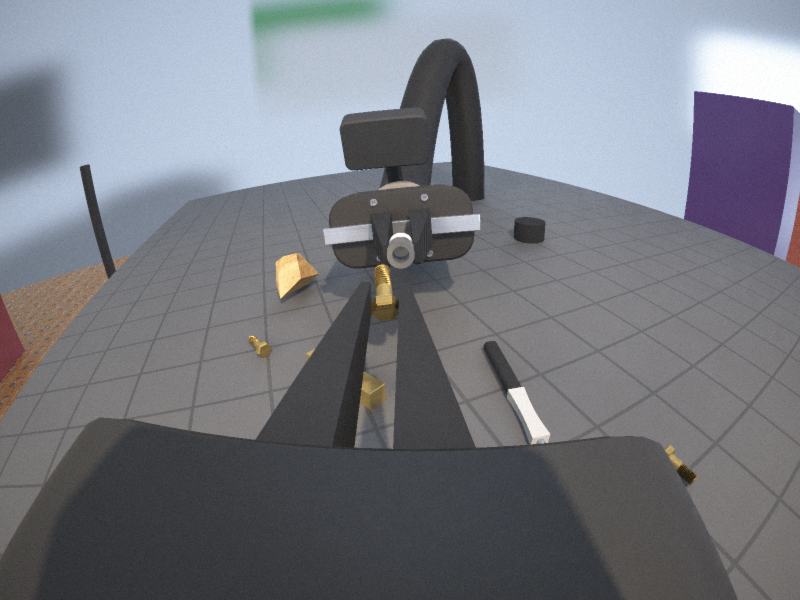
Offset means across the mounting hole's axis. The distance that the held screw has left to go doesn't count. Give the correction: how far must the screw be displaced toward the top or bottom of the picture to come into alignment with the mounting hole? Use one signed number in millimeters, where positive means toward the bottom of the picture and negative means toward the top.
-2 mm
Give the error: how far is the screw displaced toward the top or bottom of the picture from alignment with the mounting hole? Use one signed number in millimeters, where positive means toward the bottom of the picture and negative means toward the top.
+2 mm
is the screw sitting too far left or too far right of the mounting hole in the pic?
too far left
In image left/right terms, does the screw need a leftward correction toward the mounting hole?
No
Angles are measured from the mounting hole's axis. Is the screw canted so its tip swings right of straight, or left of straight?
Left
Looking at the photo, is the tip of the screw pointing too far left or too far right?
It's pointing too far left.
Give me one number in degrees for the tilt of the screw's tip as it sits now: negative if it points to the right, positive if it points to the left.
+6°
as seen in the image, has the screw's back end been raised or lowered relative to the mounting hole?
it's been lowered.
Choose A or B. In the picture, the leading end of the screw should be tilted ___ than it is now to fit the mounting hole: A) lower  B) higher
A
